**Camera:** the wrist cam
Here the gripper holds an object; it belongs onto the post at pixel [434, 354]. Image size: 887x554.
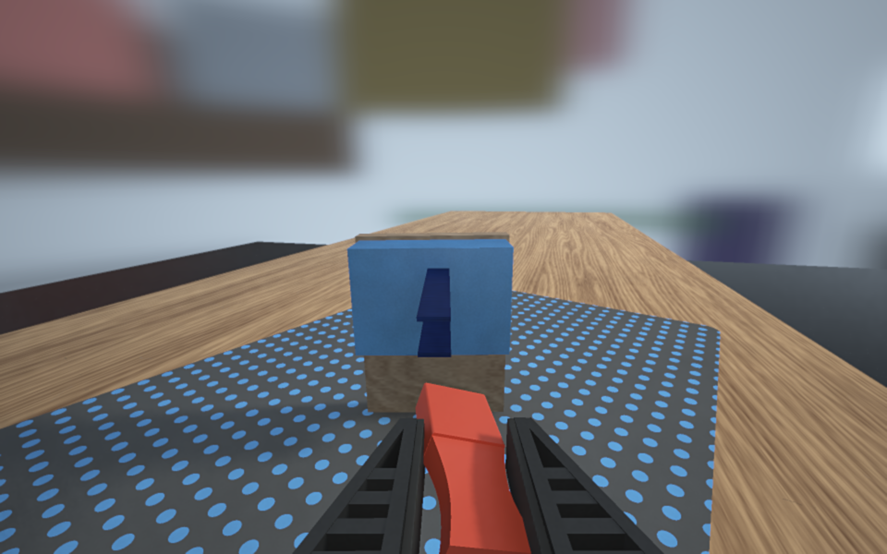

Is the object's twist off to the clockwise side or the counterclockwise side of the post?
clockwise

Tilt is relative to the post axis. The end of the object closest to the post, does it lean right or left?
It leans left.

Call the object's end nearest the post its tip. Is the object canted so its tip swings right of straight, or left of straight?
Left

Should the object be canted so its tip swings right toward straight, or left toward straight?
Right

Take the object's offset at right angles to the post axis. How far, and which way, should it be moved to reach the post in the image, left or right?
4.4 mm left

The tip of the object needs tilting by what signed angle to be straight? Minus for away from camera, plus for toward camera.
-3°

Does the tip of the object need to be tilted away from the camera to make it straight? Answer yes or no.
yes

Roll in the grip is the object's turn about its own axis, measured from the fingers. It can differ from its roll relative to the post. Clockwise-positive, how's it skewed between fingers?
+19°

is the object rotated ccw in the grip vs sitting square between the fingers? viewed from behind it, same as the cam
no

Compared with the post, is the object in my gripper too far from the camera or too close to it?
It's too far from the camera.
